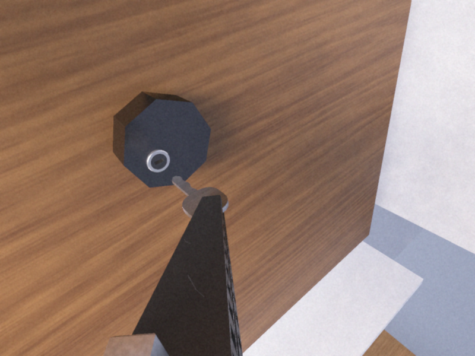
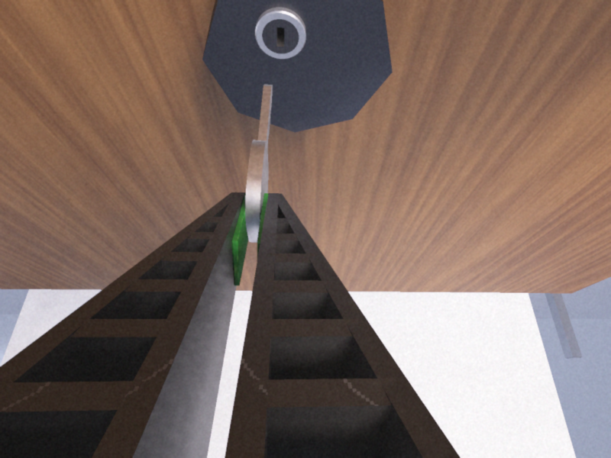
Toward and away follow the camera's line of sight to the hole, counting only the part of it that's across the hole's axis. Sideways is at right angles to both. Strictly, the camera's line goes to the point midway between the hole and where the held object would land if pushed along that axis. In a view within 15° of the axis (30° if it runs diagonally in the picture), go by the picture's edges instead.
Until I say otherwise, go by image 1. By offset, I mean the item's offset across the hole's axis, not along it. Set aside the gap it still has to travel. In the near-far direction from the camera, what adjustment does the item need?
Move it nearer the camera.

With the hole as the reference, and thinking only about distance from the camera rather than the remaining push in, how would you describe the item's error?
Further from the camera than the target

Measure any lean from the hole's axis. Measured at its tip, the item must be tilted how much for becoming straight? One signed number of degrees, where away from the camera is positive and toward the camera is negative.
+2°

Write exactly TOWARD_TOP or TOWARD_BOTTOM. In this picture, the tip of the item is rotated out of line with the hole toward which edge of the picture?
TOWARD_BOTTOM

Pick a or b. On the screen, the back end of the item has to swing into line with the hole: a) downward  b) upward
a

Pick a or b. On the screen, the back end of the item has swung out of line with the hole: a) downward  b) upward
b

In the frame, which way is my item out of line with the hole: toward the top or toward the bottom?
bottom

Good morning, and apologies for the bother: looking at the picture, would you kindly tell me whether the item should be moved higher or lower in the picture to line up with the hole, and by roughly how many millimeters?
Higher, by 0.9 mm

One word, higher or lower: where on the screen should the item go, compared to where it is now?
higher
